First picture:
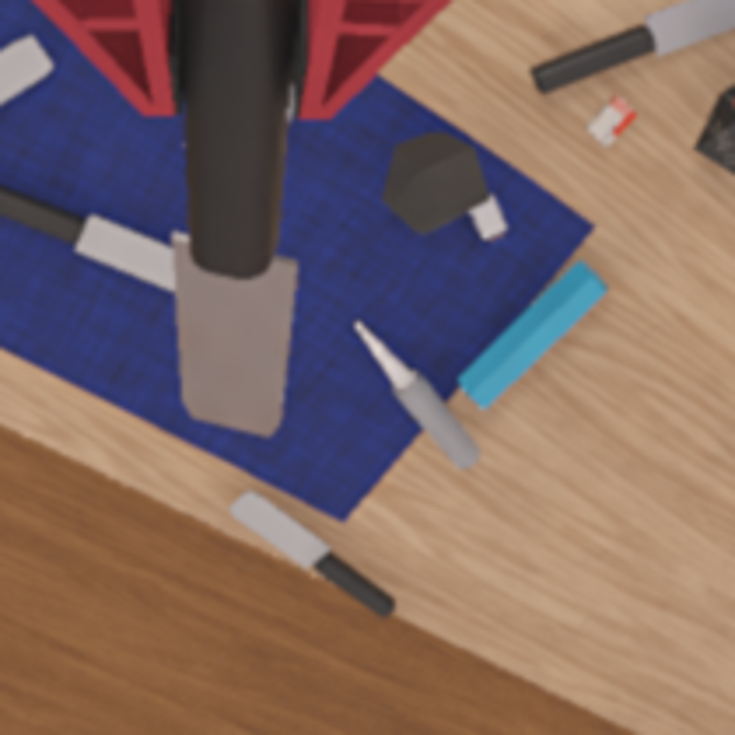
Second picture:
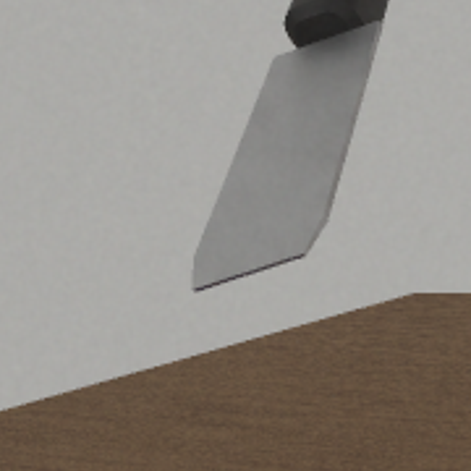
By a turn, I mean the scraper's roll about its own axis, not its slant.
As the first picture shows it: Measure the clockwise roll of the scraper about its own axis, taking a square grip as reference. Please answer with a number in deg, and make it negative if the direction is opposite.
14
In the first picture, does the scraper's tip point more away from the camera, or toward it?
away
